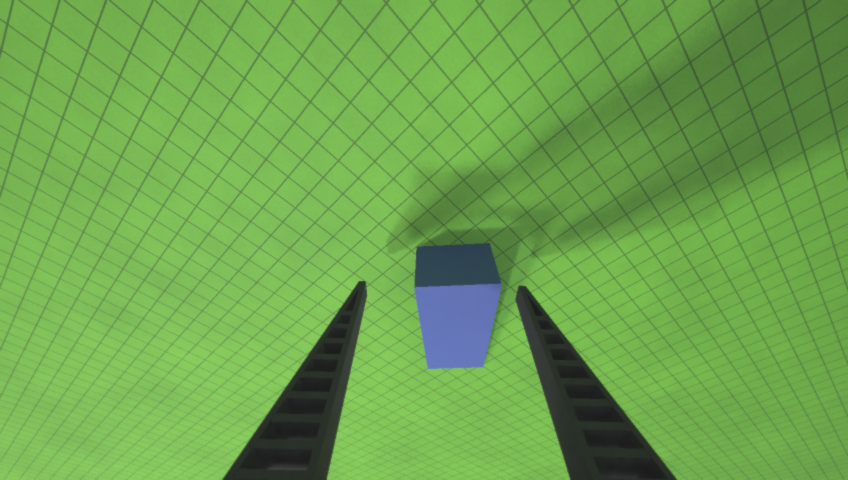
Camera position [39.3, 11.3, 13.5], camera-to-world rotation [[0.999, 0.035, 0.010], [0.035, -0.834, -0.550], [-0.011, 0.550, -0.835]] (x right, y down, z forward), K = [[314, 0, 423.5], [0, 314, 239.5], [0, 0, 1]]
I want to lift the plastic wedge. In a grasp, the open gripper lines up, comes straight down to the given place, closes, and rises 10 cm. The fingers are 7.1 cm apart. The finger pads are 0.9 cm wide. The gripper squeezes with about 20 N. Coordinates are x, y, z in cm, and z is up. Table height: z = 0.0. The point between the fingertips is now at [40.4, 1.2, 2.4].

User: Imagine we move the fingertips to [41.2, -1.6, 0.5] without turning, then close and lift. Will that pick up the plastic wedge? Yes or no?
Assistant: Yes

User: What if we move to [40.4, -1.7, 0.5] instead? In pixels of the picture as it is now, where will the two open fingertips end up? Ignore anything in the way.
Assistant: [375, 303] and [499, 306]

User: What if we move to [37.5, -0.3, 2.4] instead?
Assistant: [310, 308] and [453, 312]

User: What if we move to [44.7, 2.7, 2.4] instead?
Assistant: [459, 266] and [618, 270]

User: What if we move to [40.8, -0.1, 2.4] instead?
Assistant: [377, 308] and [520, 312]
